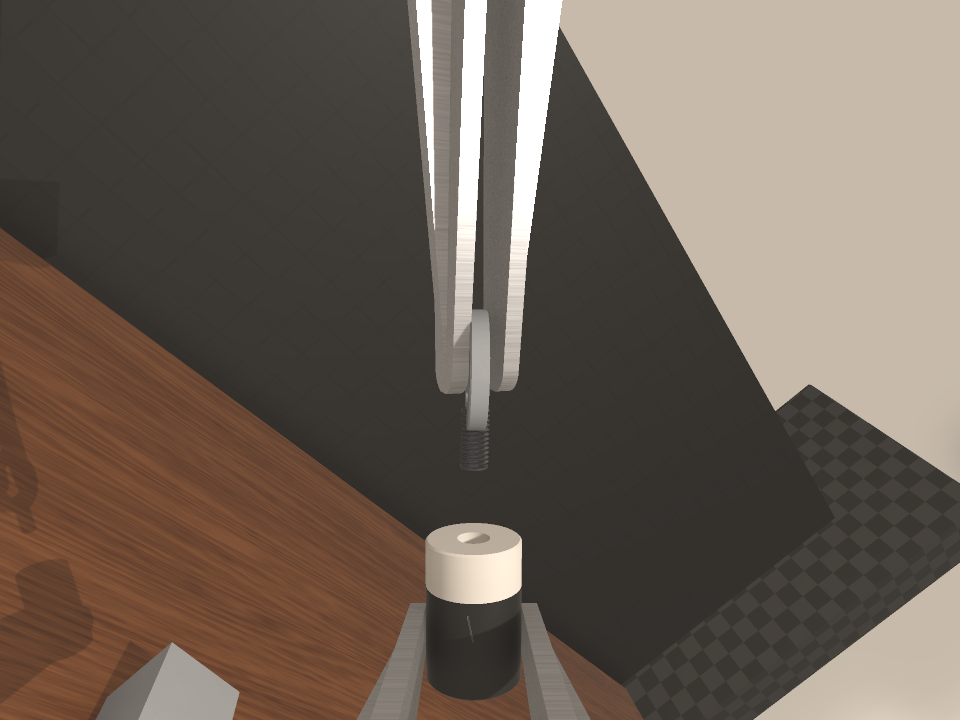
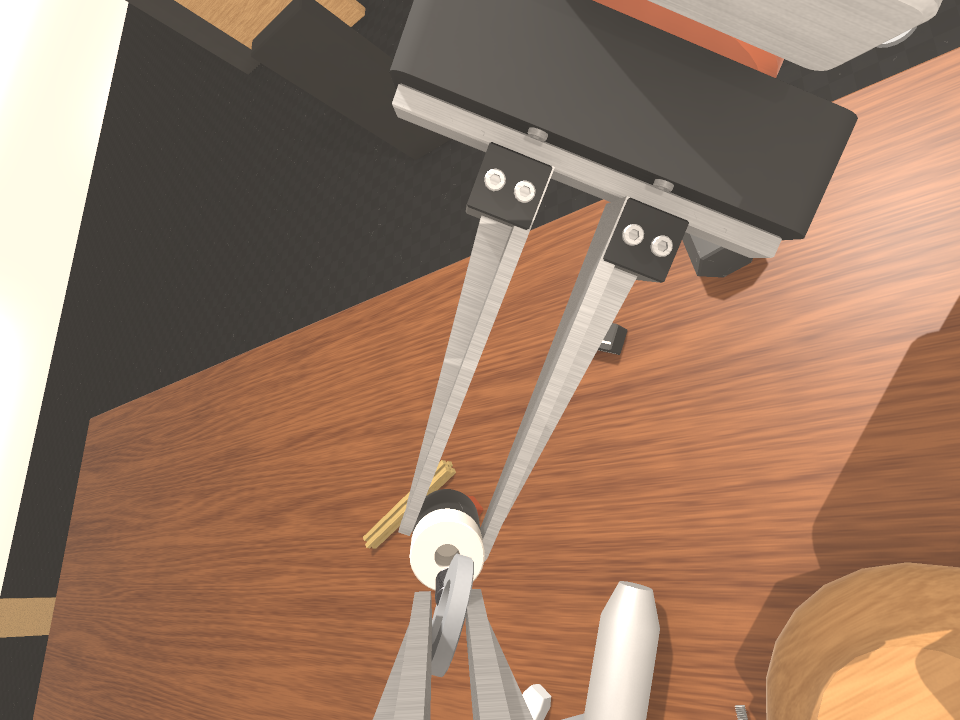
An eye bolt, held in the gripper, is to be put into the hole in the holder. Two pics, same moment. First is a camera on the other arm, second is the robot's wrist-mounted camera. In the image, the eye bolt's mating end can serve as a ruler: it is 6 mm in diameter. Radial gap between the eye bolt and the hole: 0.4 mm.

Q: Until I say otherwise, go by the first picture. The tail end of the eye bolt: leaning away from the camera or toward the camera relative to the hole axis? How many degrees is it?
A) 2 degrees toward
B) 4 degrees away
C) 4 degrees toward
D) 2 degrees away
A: C
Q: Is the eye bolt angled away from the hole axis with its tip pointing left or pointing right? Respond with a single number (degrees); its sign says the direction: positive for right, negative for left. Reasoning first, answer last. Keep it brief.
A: Tip at (473, 467)
30 mm back along its center line: (477, 320)
If it were straight, that would be at (473, 319)
The difference has a component of 3.7 px right
At about 5.02 px/mm, that's 3.7 / 5.02 = 0.7 mm
Its tail end leans asin(0.7 / 30) = 1° that way, so its tip points left
Final answer: -1
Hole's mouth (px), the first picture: (473, 537)
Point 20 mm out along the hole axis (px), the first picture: (473, 441)
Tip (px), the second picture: (447, 579)
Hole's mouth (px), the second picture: (447, 556)
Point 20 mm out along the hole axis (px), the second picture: (448, 589)
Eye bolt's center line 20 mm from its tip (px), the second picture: (448, 613)
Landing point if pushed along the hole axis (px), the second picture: (447, 555)
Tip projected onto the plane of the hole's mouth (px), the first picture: (473, 538)
